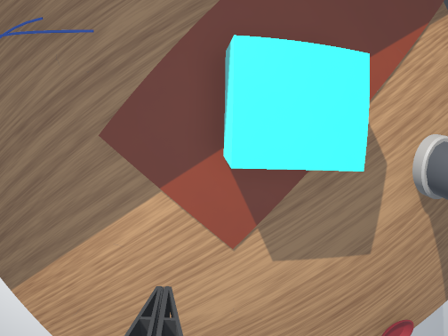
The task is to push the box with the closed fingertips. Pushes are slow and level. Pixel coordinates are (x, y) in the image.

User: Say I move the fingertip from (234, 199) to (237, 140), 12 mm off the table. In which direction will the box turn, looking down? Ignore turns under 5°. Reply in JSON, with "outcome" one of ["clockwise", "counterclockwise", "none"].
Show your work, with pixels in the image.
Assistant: In the image, it goes mostly up.
The center of mass is at (294, 106). Projected to the push's height, it's at (287, 106).
The push's line passes left of the center of mass.
Pushing up, left of the center of mass, turns it clockwise.
Answer: {"outcome": "clockwise"}
